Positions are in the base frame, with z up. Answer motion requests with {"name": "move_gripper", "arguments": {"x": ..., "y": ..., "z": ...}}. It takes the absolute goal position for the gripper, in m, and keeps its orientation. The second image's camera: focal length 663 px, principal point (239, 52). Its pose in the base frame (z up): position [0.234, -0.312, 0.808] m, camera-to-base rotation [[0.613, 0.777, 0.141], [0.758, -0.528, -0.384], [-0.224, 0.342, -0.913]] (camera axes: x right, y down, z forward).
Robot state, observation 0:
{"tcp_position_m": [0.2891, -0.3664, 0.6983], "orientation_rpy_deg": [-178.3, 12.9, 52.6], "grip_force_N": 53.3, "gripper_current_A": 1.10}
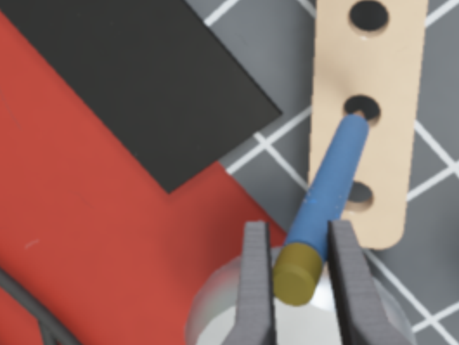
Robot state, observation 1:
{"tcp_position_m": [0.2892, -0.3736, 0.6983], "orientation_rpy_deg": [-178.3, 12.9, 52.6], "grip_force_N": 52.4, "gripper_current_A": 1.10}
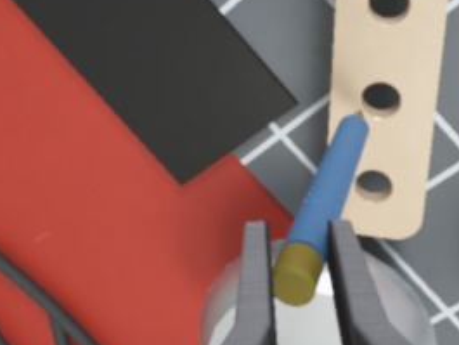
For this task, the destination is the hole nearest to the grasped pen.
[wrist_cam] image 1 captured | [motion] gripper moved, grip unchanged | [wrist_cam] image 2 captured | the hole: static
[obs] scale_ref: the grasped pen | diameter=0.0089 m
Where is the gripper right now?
[0.2892, -0.3736, 0.6983]
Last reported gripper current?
1.10 A
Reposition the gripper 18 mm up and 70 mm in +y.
{"name": "move_gripper", "arguments": {"x": 0.2892, "y": -0.3036, "z": 0.7163}}
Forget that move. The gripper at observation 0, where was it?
[0.2891, -0.3664, 0.6983]
